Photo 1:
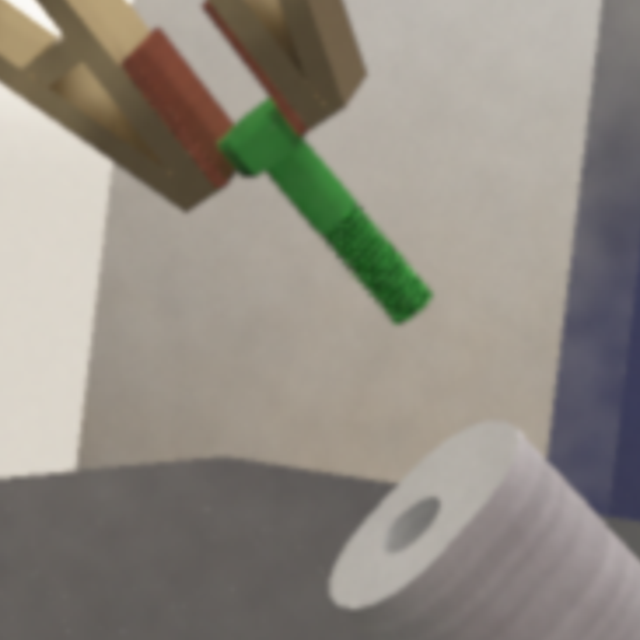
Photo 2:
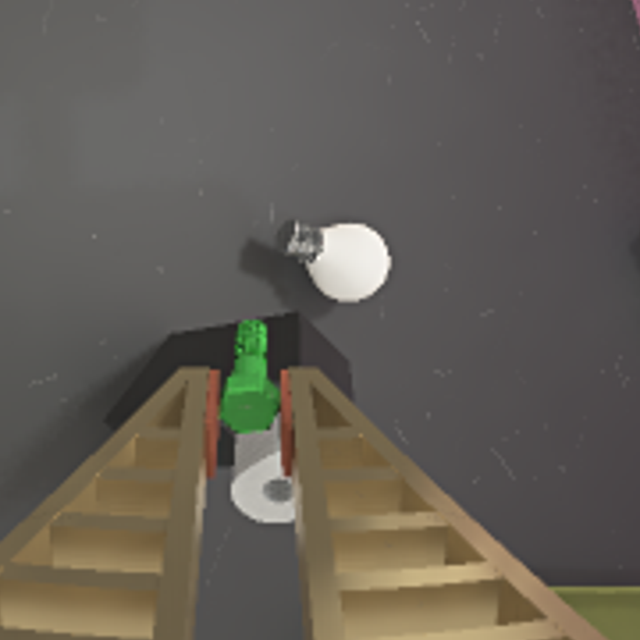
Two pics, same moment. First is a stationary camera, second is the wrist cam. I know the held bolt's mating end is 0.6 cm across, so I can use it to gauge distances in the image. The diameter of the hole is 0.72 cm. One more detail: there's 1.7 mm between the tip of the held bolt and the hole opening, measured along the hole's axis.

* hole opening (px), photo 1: (411, 525)
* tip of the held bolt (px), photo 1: (413, 309)
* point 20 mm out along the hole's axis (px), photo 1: (272, 380)
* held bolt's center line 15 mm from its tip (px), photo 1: (329, 209)
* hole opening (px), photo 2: (278, 491)
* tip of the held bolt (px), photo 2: (251, 332)
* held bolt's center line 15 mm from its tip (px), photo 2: (250, 371)
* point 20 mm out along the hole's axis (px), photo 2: (277, 554)
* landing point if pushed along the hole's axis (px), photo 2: (252, 327)
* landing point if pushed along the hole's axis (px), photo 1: (423, 319)
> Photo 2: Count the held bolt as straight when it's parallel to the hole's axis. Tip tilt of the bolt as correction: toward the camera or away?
As correction, the tip should be tilted 4° toward the camera.
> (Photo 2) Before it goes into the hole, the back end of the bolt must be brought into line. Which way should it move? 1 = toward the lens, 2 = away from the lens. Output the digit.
2
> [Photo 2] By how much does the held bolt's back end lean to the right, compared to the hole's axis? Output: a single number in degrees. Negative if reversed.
+1
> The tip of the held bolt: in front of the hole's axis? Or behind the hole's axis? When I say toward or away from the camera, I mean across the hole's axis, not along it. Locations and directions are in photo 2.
in front
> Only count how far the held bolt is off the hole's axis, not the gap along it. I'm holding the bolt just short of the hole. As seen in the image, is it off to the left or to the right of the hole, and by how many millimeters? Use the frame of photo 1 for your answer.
To the right, 15.4 mm
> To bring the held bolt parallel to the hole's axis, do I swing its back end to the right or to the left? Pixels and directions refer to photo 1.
left
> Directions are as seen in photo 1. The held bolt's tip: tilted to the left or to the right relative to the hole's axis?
left
